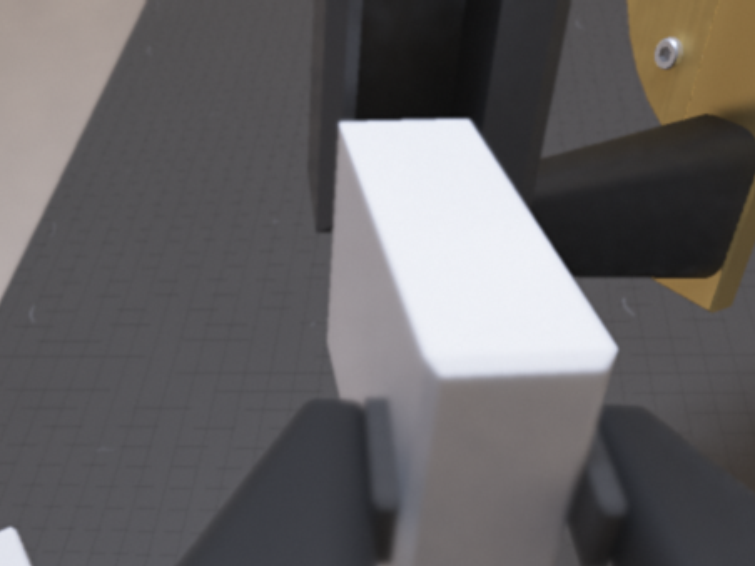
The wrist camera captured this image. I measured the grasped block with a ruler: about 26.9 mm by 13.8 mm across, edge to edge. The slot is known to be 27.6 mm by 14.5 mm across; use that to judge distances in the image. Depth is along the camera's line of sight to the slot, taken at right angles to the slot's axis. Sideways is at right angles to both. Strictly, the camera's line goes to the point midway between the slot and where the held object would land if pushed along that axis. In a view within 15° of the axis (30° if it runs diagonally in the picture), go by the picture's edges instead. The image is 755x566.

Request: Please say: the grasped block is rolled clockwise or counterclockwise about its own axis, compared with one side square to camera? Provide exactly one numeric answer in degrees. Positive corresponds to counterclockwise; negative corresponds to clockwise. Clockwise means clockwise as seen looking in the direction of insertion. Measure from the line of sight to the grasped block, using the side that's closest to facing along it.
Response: -24
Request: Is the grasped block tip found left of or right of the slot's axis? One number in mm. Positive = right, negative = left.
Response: -9.7
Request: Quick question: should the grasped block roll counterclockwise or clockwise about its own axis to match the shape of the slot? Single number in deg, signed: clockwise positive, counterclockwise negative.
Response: 0
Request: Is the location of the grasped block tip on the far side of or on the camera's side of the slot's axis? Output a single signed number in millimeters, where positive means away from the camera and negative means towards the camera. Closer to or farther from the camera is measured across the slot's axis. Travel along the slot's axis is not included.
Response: 15.1
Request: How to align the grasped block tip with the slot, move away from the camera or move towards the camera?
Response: towards
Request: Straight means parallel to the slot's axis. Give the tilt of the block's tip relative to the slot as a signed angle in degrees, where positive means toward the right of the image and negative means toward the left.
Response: -3°
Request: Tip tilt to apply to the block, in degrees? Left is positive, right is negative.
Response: -3°
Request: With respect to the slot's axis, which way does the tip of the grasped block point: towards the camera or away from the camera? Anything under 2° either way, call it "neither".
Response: neither
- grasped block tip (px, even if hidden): [390, 235]
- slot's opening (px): [425, 61]
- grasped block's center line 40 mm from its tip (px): [473, 449]
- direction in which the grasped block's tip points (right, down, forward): [-0.07, -0.66, 0.75]
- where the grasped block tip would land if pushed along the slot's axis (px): [386, 217]
